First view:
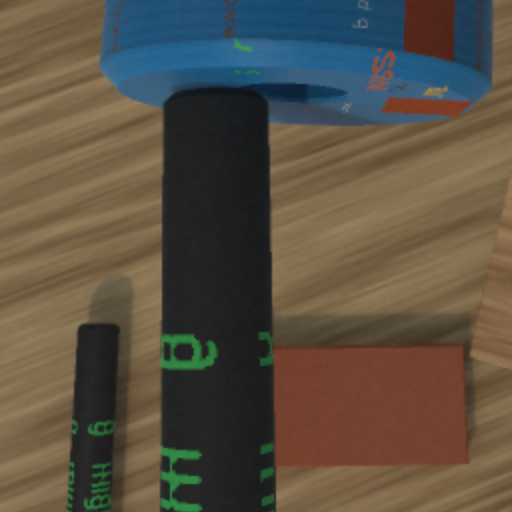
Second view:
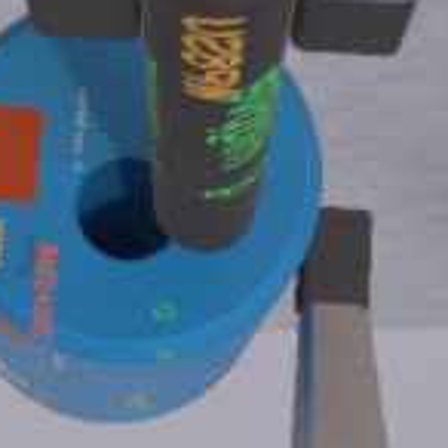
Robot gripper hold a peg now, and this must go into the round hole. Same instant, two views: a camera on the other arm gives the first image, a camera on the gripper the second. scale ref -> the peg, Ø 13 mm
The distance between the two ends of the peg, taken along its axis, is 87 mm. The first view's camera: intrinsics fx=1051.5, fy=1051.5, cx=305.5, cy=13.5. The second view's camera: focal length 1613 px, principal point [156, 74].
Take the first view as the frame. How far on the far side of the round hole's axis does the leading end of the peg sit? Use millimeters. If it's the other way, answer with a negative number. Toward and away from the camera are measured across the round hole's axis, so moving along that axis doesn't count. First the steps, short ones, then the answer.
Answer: The first view: tip at [215, 95], round hole at [294, 93]
The second view: tip at [205, 203], round hole at [128, 206]
Let g be the gap along the axis, d the offset away from the first view's camera, and s the offset to the right in the first view
s ≈ -9.6 mm
In the first view it looks 0.7 mm out along the axis: 0.99 g + 0.16 d + 0.01 s = 0.7
In the second view it looks 2.1 mm out along the axis: 0.25 g + 0.97 d - 0.06 s = 2.1
Solving: g = 0.6 mm, d = 1.4 mm
Final answer: 1.4
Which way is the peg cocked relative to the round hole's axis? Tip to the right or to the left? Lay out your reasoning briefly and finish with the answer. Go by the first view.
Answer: Tip at [215, 95]
30 mm back along its center line: [217, 348]
If it were straight, that would be at [198, 348]
The difference has a component of 19.1 px to the right
At about 8.56 px/mm, that's 19.1 / 8.56 = 2.2 mm
Its tail end leans asin(2.2 / 30) = 4° that way, so its tip points to the left
Final answer: Left
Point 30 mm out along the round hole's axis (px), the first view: [281, 347]
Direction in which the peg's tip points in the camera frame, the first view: [-0.03, -0.97, 0.25]
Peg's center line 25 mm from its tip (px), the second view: [208, 149]
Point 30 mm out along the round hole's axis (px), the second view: [141, 137]
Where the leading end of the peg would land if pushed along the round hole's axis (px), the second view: [205, 204]
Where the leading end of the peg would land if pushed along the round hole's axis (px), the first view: [216, 90]
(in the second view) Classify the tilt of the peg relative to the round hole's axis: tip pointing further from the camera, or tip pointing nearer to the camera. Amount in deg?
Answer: 2° further
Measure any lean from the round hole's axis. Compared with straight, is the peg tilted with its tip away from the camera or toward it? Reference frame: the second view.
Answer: It's tilted with its tip away from the camera.
